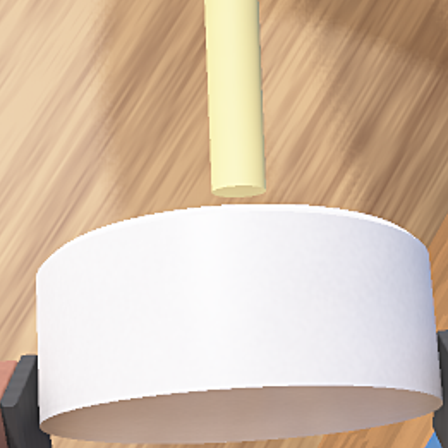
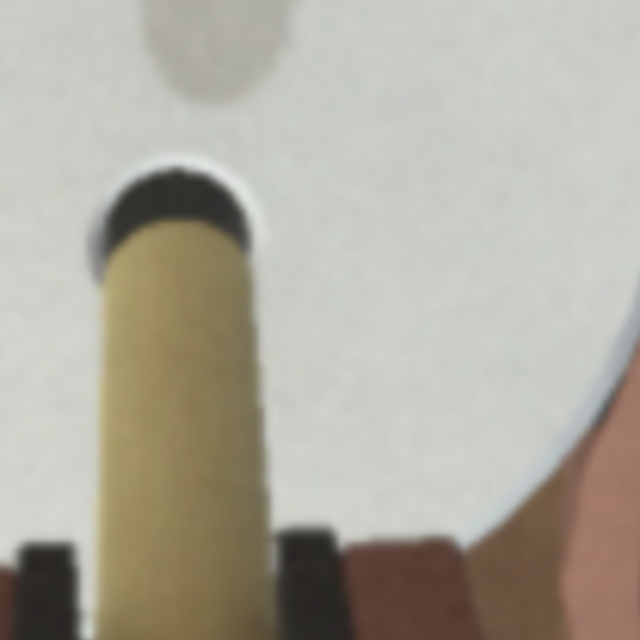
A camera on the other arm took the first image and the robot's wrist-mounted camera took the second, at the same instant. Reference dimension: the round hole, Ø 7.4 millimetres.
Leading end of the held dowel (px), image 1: [238, 191]
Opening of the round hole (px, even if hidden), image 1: [243, 260]
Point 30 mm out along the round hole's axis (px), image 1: [230, 43]
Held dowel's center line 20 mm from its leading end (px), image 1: [233, 37]
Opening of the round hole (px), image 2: [176, 245]
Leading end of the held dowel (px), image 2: [178, 292]
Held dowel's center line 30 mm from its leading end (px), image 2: [185, 594]
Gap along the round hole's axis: 9.2 mm
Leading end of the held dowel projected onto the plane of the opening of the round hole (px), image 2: [175, 247]
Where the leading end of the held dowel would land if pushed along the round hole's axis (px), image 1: [243, 259]
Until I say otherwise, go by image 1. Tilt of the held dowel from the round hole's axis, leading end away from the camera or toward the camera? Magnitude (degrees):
Away, 9 degrees
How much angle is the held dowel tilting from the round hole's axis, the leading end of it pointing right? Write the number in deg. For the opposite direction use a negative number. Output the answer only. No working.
-1
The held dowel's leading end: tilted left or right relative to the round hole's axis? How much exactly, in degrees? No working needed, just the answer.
Left, 1 degree
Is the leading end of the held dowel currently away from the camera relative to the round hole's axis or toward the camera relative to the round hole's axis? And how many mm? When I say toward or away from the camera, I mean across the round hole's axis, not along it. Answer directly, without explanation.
Toward, 0.1 mm
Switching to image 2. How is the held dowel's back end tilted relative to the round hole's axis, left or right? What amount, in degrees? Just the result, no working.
0 degrees
